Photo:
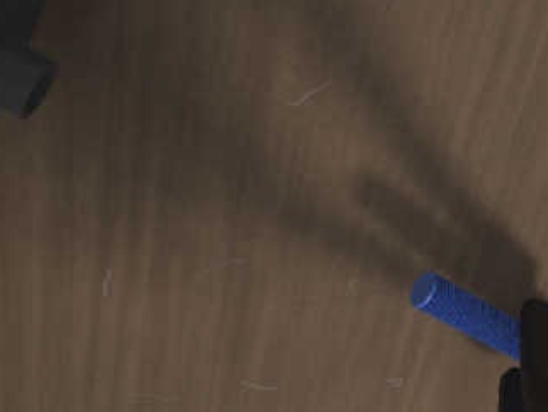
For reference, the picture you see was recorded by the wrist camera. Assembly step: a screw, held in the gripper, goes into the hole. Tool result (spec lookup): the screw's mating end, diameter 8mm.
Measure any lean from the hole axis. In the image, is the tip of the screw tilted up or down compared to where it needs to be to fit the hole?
down

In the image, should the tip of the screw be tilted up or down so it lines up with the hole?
up

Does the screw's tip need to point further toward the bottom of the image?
No

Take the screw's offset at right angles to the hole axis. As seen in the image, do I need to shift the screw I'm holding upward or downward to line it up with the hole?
downward

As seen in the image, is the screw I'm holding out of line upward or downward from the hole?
upward

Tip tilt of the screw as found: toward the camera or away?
As found, the tip is tilted 14° toward the camera.
